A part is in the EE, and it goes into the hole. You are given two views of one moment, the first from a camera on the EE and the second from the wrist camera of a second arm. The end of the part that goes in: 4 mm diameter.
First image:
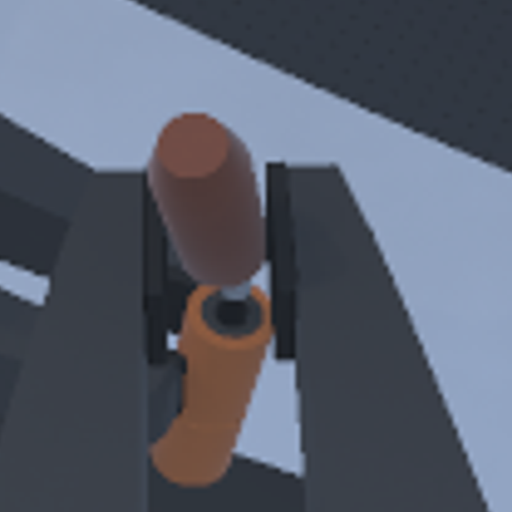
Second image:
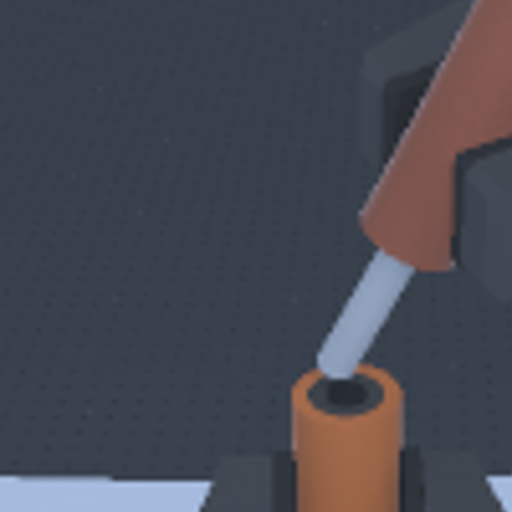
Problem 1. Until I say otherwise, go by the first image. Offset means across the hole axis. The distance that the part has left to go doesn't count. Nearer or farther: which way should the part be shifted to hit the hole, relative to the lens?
Nearer
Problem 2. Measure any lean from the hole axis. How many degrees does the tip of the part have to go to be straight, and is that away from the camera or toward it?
24.2°, toward the camera
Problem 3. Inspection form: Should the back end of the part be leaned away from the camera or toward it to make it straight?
The back end should be leaned 24.2° away from the camera.
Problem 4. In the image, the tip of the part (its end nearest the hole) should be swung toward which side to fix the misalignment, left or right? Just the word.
left
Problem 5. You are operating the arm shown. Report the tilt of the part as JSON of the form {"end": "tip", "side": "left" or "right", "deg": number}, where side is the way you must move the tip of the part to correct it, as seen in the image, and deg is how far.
{"end": "tip", "side": "left", "deg": 8.6}
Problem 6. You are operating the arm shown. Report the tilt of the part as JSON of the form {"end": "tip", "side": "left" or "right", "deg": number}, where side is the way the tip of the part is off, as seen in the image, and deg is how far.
{"end": "tip", "side": "right", "deg": 8.6}
